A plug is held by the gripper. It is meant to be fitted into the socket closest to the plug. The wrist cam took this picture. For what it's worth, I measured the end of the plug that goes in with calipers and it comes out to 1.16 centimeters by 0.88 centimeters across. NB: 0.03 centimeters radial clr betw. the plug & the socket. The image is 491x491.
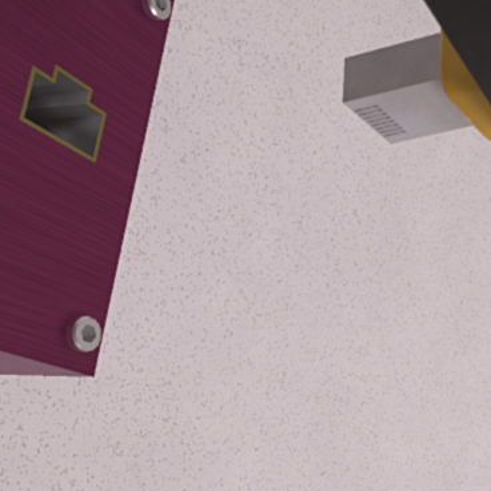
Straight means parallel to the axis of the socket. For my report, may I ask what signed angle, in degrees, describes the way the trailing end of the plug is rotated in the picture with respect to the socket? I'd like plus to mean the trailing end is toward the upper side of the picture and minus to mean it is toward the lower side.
+7.7°
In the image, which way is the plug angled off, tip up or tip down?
Tip down
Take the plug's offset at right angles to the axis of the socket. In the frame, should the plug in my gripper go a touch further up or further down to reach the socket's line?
up
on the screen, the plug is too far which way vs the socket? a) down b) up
a
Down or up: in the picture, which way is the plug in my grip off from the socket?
down
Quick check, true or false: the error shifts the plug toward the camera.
False
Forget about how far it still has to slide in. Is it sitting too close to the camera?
No
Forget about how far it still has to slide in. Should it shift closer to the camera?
Yes
